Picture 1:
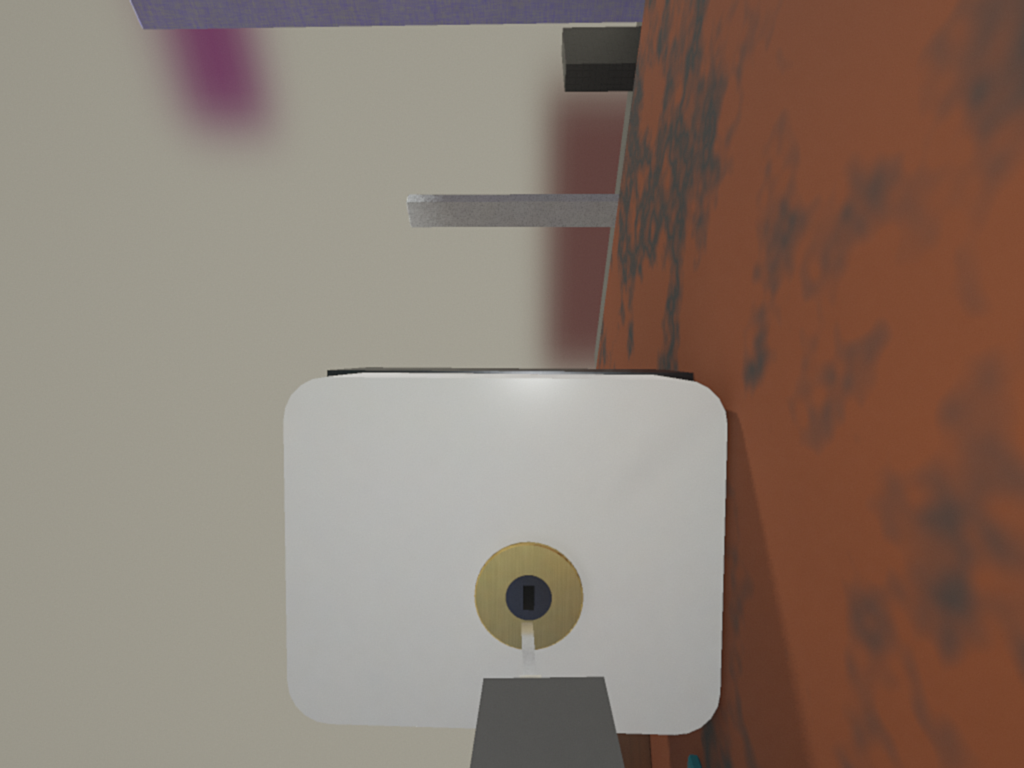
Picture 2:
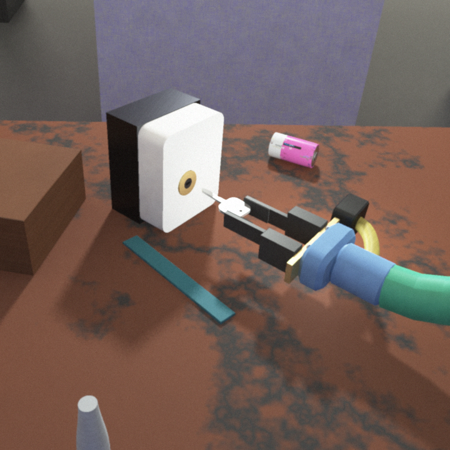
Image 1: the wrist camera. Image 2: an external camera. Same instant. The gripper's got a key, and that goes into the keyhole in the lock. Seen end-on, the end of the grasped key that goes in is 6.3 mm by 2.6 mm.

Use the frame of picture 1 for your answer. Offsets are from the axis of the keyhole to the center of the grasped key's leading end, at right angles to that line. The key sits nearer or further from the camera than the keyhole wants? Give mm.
Nearer, 1.5 mm.

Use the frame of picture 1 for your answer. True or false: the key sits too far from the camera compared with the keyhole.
False

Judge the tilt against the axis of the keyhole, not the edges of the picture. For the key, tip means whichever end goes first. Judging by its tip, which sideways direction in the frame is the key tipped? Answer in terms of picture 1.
Left

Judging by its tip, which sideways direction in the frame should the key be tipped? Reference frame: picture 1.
Right

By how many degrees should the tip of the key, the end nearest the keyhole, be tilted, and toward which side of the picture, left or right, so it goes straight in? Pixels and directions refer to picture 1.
2° to the right

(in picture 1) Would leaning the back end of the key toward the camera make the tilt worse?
No

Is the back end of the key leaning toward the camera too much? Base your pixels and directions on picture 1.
No
